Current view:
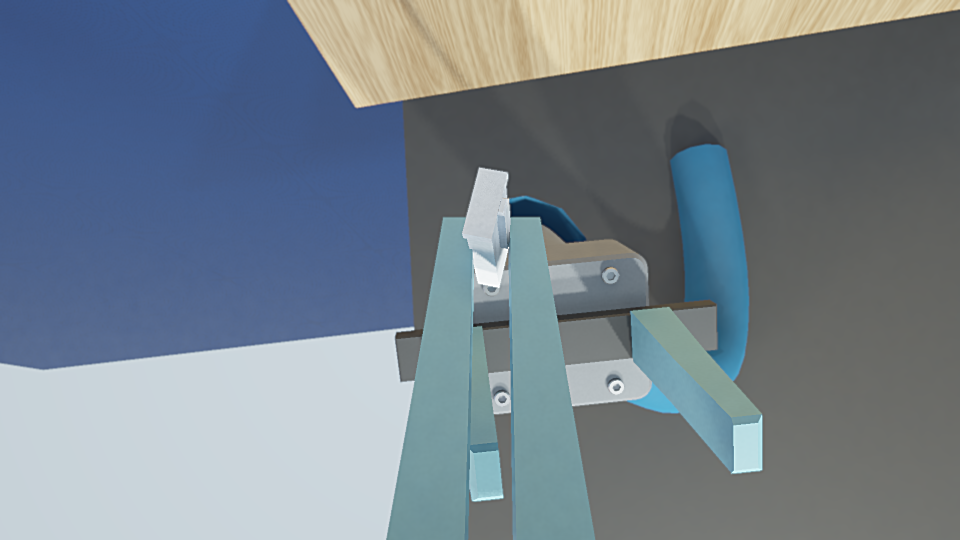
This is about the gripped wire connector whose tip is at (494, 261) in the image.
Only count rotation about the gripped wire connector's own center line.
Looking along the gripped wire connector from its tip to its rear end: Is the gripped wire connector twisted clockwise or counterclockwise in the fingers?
counterclockwise

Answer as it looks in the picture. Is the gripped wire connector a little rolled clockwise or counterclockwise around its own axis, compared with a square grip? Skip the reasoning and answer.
clockwise

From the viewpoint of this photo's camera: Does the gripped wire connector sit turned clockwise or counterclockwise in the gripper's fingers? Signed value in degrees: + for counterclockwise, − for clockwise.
-13
